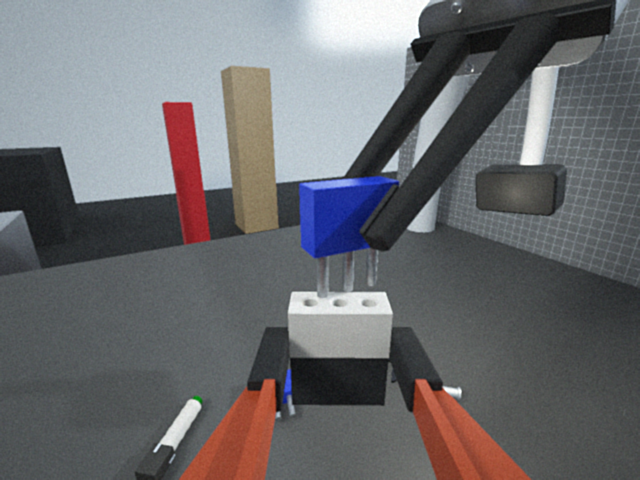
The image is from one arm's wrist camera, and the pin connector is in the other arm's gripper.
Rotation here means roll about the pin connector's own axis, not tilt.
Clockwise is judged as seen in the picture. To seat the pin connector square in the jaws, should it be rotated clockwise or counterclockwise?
Counterclockwise
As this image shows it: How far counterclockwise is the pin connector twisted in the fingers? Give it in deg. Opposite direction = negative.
-14
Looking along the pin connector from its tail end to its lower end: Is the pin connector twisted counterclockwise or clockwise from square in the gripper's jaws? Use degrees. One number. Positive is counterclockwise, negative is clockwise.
-14
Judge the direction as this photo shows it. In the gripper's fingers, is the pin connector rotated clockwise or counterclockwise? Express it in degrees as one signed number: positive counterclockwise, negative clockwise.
-14
